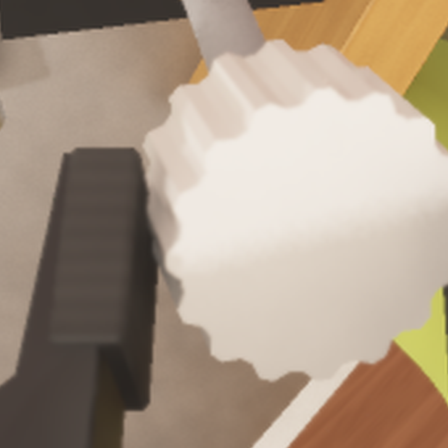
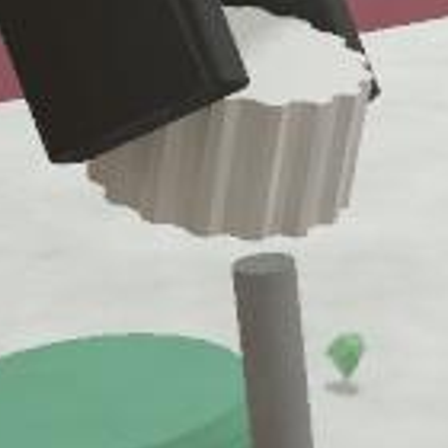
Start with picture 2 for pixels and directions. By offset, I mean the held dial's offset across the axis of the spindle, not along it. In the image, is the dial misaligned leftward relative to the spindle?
Yes

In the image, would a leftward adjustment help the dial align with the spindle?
No

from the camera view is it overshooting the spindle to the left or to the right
to the left

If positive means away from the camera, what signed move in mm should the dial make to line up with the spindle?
-1.6 mm

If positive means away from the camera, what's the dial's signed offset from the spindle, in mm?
+1.6 mm

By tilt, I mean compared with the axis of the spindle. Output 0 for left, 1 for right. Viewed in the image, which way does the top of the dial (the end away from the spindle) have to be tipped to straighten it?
0

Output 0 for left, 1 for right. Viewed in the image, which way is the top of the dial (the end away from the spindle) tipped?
1

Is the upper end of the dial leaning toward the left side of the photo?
No

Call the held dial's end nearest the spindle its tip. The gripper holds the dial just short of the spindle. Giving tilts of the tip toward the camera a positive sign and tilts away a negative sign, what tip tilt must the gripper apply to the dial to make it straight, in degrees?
+10°

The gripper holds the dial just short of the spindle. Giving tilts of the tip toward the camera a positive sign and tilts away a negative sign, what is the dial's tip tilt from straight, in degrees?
-10°

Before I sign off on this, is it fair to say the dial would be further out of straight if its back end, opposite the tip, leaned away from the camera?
No
